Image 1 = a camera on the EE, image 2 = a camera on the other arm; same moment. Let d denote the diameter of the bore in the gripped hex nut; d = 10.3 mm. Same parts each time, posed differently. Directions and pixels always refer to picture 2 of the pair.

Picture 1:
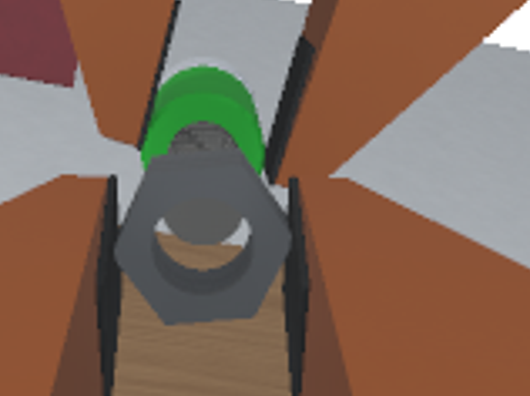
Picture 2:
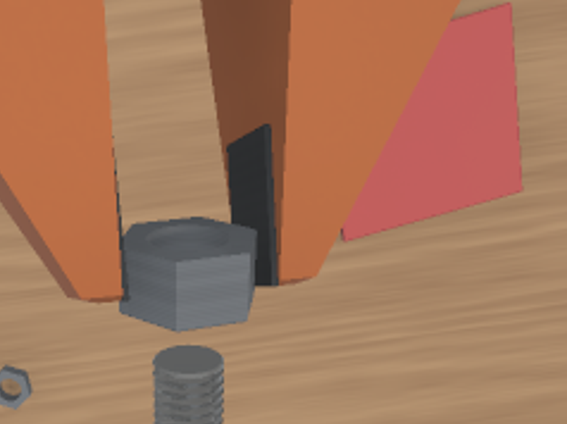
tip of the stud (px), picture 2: (188, 358)

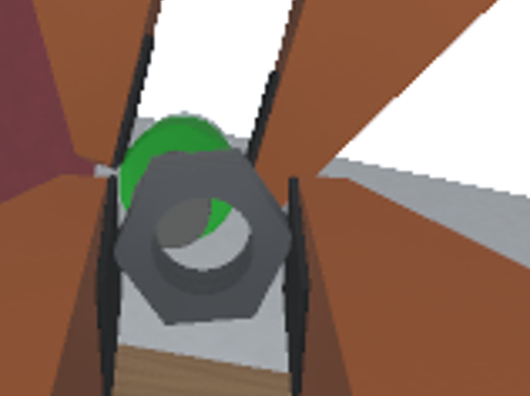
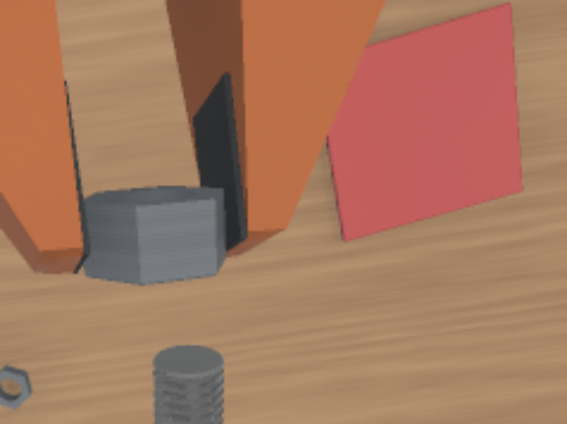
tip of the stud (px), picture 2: (188, 358)

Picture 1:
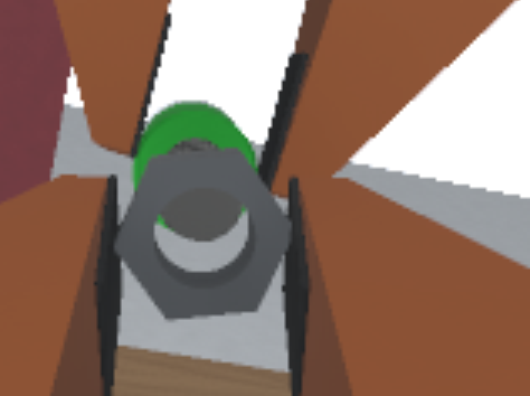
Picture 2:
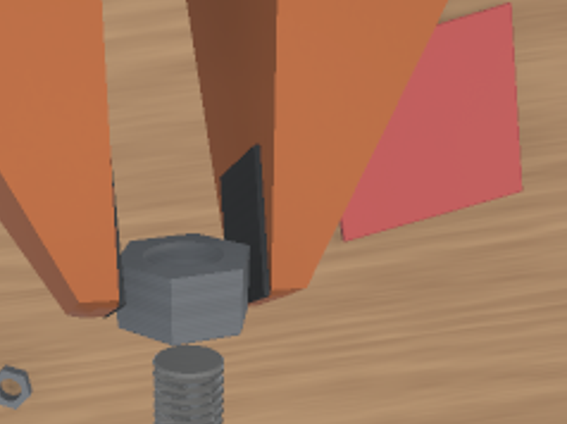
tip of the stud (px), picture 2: (188, 358)

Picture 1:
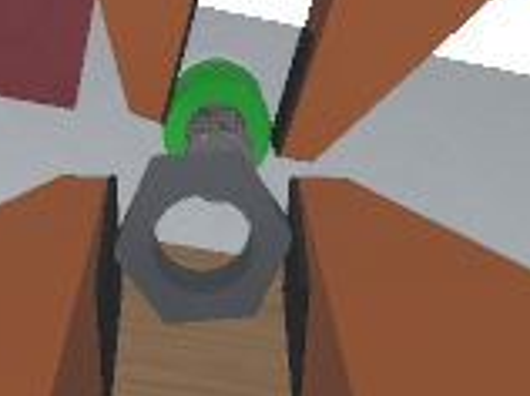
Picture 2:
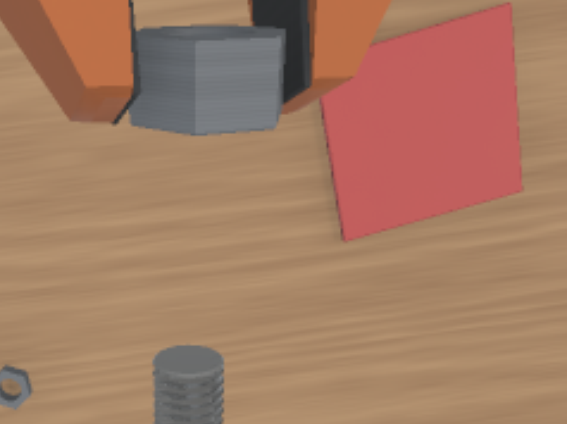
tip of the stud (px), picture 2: (188, 358)

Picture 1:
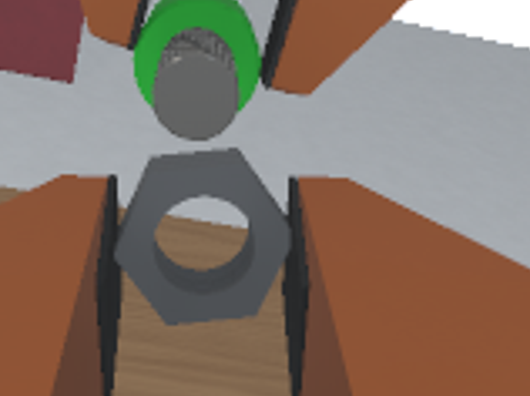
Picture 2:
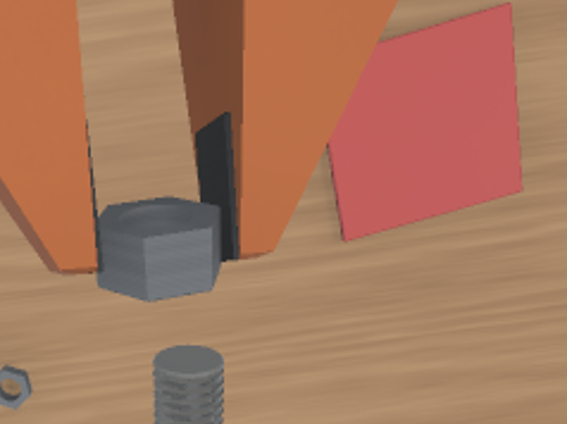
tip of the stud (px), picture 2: (188, 358)

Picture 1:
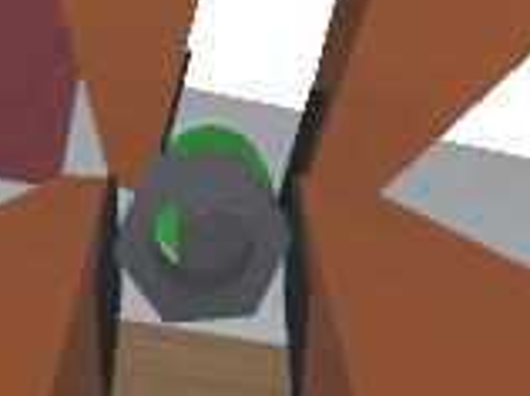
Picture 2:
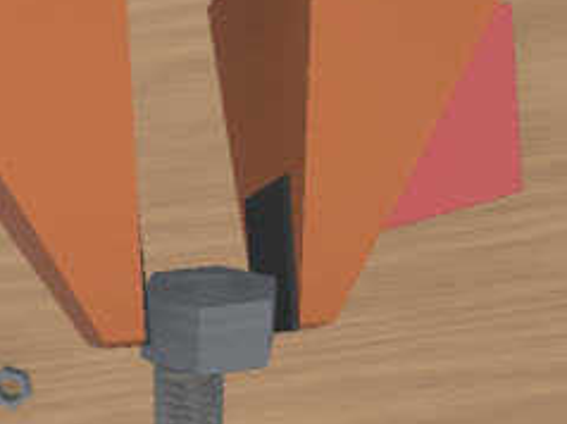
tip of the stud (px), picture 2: (188, 358)
